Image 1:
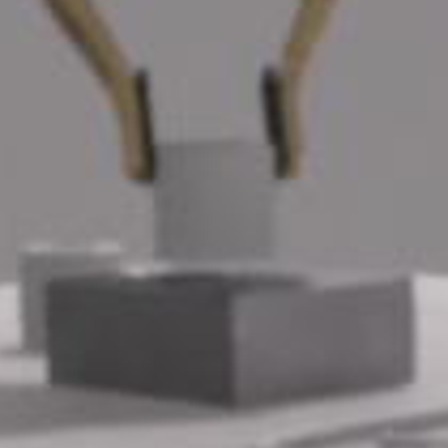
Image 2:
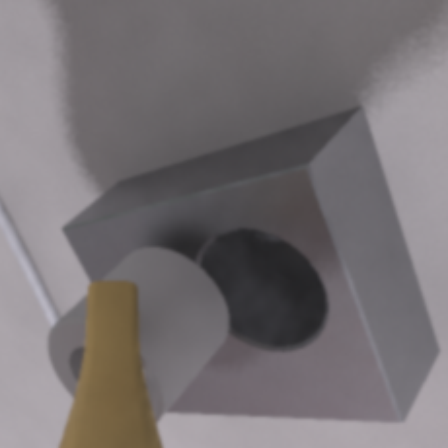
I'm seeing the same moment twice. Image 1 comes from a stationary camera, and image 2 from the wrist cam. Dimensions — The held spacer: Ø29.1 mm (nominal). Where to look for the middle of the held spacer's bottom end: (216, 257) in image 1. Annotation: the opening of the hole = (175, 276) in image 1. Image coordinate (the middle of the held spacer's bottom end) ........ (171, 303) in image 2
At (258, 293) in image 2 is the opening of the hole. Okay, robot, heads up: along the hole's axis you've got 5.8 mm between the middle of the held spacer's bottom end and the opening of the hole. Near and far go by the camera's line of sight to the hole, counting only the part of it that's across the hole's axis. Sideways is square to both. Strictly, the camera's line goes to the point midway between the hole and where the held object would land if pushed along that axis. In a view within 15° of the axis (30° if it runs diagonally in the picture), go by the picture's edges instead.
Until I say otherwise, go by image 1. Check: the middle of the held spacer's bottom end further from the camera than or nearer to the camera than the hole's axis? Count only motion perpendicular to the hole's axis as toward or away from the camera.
Nearer

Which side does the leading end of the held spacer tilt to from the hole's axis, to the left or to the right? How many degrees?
0 deg

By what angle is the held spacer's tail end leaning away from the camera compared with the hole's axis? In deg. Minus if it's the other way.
0
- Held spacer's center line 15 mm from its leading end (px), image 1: (214, 195)
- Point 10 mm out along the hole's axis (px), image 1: (174, 236)
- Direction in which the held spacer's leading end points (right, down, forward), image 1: [0.01, 0.99, 0.10]
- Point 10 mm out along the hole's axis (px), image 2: (235, 320)
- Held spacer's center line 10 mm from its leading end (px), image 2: (147, 329)
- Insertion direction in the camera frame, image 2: [0.57, -0.61, 0.55]
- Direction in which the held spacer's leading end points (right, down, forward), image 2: [0.57, -0.61, 0.55]
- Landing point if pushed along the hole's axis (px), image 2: (184, 289)
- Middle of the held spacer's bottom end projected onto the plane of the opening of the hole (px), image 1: (216, 281)
